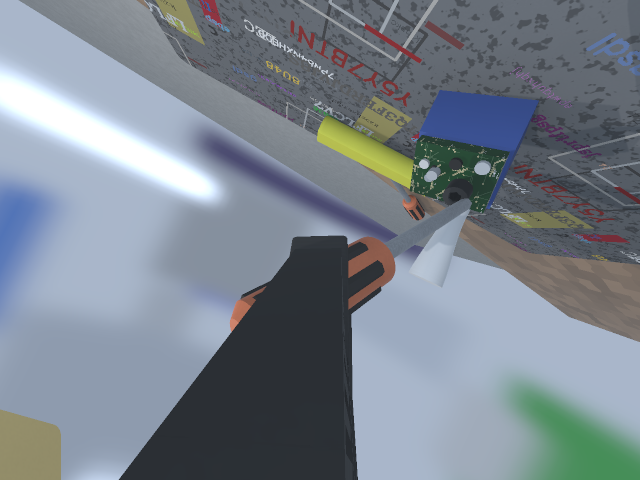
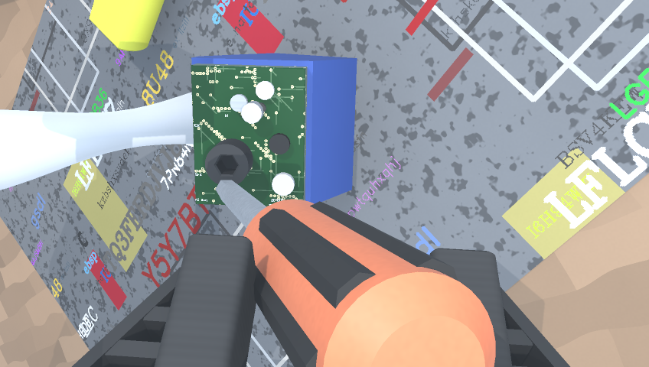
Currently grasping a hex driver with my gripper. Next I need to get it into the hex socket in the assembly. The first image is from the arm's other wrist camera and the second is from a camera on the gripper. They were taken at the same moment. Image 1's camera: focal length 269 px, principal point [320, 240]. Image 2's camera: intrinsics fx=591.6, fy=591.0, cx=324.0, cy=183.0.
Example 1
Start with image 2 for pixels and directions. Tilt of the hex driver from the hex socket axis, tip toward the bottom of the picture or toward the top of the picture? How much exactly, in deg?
8 degrees down

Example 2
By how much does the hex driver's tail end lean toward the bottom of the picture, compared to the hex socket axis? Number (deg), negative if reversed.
-8

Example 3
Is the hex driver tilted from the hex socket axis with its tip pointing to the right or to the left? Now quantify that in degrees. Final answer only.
20 degrees left

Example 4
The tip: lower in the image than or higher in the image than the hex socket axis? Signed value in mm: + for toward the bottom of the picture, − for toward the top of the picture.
+6.5

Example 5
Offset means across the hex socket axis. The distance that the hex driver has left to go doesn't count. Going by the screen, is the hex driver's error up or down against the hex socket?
The error is down on the screen.
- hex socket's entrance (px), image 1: [454, 197]
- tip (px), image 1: [466, 203]
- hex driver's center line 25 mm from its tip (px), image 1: [445, 216]
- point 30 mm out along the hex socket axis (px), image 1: [432, 232]
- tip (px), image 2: [225, 188]
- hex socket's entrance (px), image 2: [226, 165]
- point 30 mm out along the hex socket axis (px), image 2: [201, 193]
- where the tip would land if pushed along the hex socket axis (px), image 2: [227, 186]
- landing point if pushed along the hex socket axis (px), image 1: [467, 200]
